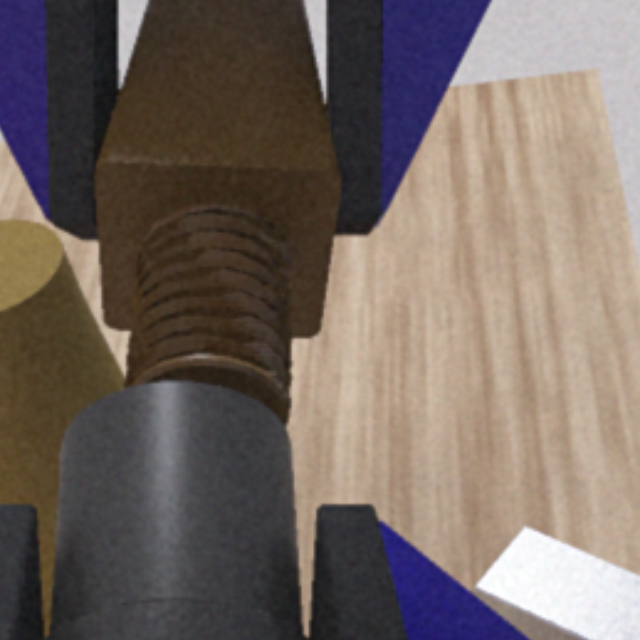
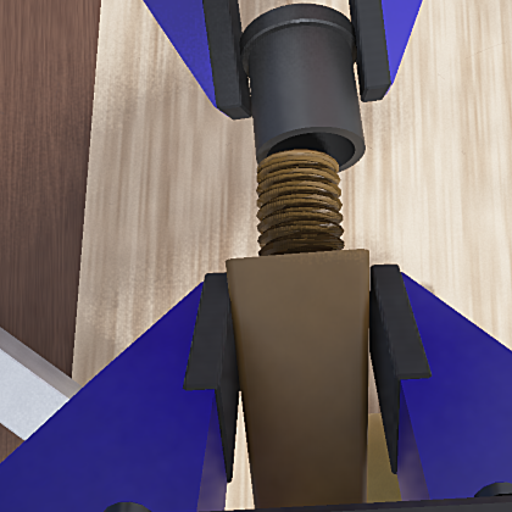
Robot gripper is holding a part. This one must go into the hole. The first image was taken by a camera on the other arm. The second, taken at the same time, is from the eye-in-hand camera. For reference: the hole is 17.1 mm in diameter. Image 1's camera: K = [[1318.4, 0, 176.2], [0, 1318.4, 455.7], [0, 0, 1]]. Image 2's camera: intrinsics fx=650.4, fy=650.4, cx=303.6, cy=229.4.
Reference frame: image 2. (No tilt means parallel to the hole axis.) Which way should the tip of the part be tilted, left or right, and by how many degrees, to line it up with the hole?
Left, 3 degrees
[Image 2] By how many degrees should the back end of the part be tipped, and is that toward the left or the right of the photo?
3°, toward the right.
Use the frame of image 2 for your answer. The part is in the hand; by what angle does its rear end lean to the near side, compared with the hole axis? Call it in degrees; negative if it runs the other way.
-1
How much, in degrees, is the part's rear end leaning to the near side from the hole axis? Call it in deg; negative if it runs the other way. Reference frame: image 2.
-1
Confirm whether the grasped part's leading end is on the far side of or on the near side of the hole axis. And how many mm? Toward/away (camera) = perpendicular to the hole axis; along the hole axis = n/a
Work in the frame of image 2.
2 mm to the near side
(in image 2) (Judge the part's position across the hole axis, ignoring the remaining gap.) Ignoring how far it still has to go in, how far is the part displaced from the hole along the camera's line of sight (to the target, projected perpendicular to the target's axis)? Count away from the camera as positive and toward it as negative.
-2 mm
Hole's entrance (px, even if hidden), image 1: (176, 454)
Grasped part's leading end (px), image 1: (206, 417)
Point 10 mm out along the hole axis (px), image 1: (176, 371)
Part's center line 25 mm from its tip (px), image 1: (215, 228)
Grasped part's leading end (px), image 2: (297, 167)
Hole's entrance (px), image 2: (310, 154)
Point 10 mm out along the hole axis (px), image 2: (316, 202)
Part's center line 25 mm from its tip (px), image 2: (303, 296)
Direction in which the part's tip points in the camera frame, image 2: [-0.05, -0.94, 0.35]
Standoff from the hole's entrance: 3 mm
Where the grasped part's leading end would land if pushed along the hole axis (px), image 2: (295, 152)
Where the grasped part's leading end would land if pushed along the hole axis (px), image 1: (207, 443)
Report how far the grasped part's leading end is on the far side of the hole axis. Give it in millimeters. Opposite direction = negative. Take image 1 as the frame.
-2
